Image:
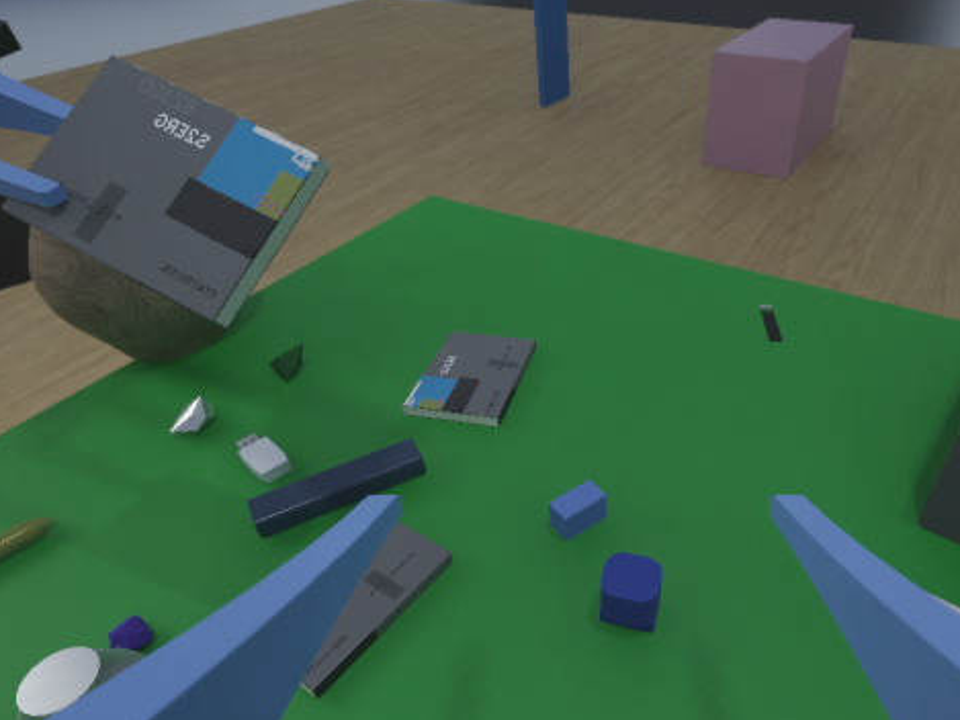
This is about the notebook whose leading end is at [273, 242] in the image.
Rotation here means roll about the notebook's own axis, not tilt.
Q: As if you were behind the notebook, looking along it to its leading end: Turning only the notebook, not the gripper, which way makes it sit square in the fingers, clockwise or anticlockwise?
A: Anticlockwise
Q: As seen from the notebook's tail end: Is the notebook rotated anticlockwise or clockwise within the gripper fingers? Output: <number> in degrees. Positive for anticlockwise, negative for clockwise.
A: -27.6
